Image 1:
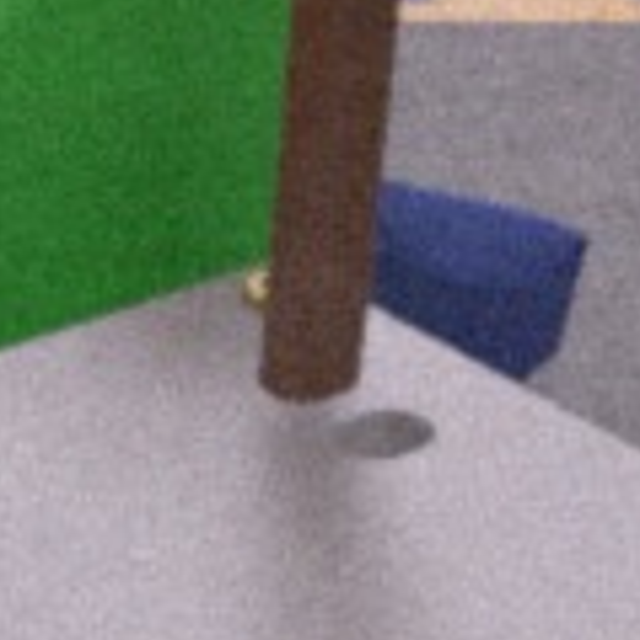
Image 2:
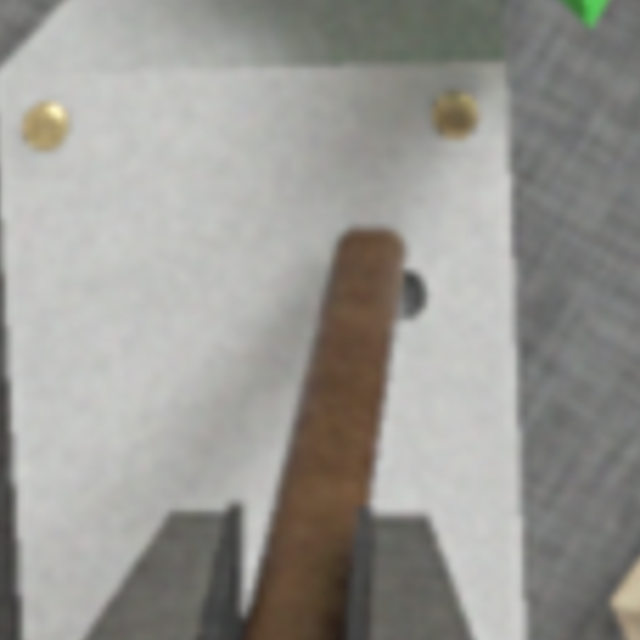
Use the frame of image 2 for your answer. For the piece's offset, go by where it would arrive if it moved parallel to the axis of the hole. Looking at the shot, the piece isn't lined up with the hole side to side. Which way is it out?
Left
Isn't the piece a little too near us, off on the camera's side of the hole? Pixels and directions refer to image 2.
Yes
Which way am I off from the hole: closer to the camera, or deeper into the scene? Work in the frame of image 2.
Closer to the camera.
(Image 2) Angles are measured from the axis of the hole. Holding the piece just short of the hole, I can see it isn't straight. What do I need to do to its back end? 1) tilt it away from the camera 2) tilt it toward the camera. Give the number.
2
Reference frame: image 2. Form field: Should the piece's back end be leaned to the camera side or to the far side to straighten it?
The back end should be leaned 2.9° to the camera side.
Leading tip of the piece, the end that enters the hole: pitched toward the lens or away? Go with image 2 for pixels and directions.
Toward the lens
